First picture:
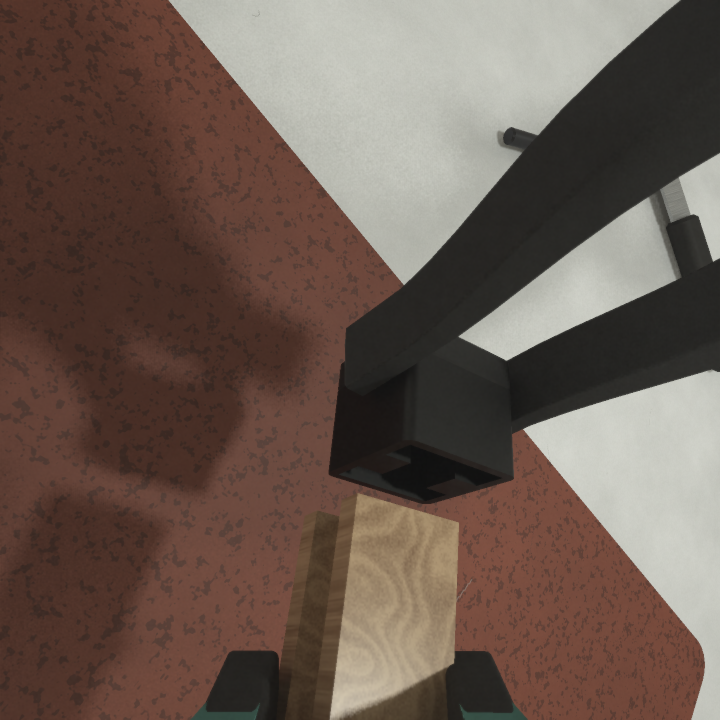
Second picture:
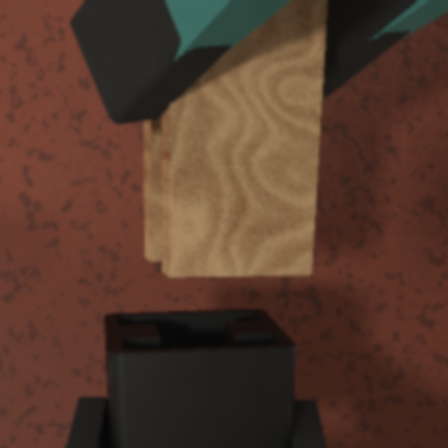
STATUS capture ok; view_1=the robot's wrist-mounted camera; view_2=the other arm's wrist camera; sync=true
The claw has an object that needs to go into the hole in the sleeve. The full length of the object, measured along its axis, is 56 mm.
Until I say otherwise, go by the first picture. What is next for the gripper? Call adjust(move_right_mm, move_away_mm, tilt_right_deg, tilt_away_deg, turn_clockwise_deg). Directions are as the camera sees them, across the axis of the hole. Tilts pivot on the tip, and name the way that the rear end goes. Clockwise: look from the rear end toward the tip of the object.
adjust(7.4, -0.5, 2, 0, 5)
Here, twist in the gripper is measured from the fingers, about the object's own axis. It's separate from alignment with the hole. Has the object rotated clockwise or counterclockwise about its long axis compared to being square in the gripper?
Clockwise
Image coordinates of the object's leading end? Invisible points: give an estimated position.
(378, 519)
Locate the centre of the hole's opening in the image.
(418, 476)
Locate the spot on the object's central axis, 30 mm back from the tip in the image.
(361, 692)
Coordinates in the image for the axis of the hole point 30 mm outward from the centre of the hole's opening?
(412, 638)
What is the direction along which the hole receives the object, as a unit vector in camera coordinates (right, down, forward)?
[0.08, -0.86, 0.50]
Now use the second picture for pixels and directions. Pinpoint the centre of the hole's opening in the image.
(193, 329)
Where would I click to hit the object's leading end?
(223, 265)
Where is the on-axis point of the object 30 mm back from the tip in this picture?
(229, 63)
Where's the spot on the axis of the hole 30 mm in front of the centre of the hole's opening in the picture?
(191, 128)
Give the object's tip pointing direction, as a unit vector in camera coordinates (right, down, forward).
[-0.02, 0.94, 0.34]
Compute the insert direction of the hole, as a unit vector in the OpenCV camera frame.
[0.00, 0.93, 0.36]
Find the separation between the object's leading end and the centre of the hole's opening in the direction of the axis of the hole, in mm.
9.1 mm
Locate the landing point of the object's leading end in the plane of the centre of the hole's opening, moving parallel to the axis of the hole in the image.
(223, 321)
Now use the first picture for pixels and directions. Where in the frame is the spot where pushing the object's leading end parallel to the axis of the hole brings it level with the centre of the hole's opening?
(381, 474)
